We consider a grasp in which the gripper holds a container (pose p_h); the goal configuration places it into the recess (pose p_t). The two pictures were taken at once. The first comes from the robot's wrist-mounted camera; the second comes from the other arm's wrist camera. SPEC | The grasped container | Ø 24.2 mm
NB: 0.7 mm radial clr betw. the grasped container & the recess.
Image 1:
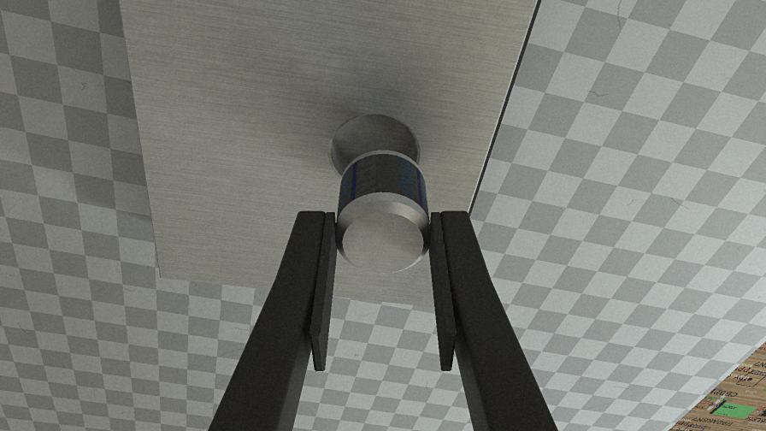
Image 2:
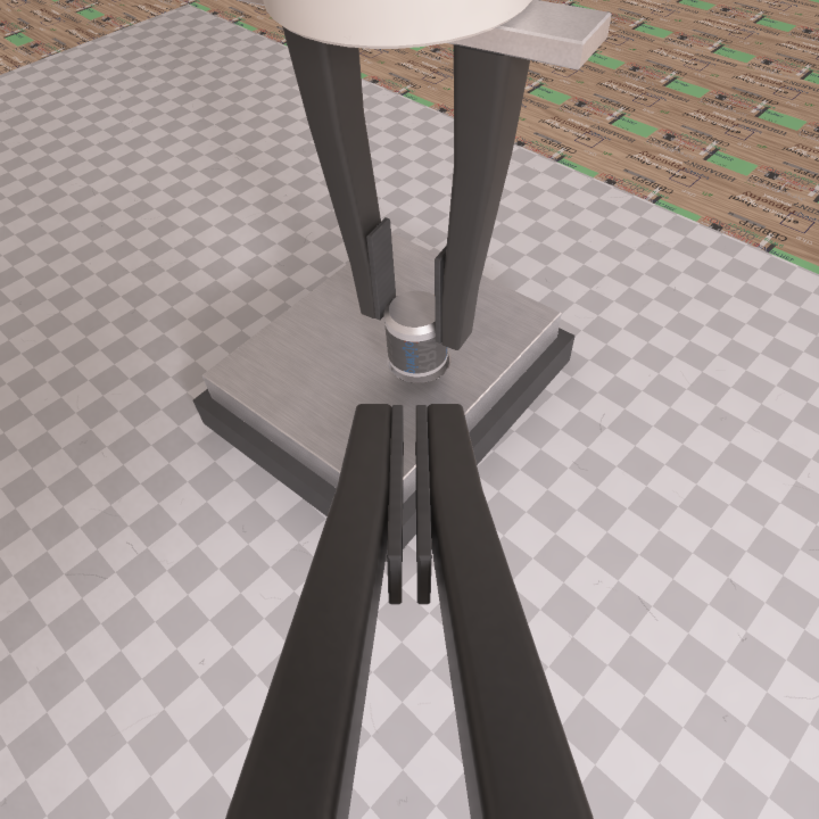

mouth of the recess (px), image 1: (374, 154)
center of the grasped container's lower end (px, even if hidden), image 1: (383, 182)
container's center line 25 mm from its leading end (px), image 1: (383, 238)
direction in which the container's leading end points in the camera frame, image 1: [0.00, -0.62, 0.79]
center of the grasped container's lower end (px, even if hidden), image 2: (417, 357)
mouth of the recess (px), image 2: (419, 358)
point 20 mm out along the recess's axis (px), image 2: (417, 324)
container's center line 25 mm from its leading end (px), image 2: (415, 312)
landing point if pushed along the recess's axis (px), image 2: (418, 368)
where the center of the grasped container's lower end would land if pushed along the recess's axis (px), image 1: (383, 169)
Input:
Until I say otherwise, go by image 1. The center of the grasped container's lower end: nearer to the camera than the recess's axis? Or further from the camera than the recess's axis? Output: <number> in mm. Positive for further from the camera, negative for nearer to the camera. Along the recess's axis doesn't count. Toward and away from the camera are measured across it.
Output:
5.1
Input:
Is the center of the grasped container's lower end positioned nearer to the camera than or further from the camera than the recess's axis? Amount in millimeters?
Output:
further, 5.1 mm
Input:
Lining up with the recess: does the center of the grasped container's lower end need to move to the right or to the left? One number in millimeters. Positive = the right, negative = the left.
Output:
-2.7
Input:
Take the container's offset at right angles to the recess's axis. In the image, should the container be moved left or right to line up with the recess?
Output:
Left
